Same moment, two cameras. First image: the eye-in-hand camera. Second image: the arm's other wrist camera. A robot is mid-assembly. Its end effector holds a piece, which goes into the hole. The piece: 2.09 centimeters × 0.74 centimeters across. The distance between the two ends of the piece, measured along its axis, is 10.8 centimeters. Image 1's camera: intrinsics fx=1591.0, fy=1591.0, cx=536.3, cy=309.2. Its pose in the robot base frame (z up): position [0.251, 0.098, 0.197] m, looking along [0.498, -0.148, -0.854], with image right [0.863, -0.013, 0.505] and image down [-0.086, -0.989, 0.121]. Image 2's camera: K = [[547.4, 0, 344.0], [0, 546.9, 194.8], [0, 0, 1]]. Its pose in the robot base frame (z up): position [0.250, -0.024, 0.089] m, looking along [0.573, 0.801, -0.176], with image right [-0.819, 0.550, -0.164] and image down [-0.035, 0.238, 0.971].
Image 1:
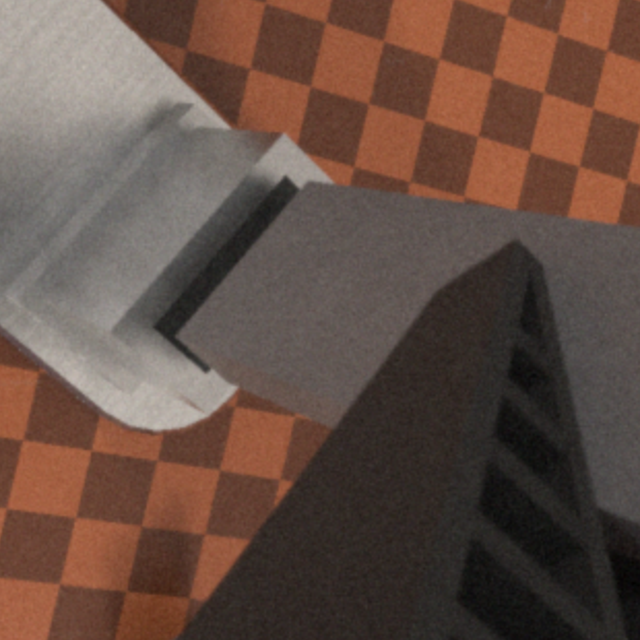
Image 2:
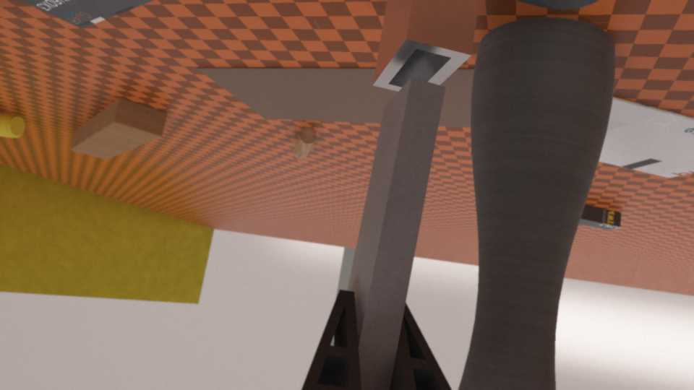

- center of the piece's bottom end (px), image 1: [268, 280]
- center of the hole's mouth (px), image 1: [246, 273]
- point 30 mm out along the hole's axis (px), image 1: [363, 308]
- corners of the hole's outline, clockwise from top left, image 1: [285, 174], [335, 223], [206, 374], [152, 327]
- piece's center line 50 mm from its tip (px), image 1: [532, 355]
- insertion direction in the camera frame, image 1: [-0.51, -0.12, 0.85]
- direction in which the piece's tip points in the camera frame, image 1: [-0.54, -0.13, 0.83]
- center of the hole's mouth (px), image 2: [417, 71]
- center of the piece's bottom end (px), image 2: [412, 97]
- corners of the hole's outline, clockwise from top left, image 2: [416, 48], [451, 57], [418, 91], [388, 84]
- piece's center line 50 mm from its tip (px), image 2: [368, 322]
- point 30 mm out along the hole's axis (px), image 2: [397, 201]
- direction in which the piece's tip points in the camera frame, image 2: [0.20, -0.97, 0.16]
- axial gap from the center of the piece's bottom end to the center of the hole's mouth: 6 mm
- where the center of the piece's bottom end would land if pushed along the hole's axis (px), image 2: [416, 71]
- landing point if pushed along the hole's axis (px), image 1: [247, 274]

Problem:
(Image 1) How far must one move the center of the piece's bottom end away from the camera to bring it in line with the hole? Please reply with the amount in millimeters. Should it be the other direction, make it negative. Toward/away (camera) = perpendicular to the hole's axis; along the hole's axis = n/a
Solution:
0

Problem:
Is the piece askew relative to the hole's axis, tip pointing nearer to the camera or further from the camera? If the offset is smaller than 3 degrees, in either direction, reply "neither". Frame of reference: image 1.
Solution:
neither

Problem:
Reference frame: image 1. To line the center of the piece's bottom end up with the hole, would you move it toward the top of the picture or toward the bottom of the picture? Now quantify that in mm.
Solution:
0 mm

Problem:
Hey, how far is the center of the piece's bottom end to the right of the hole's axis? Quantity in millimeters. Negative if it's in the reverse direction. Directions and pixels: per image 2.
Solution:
0
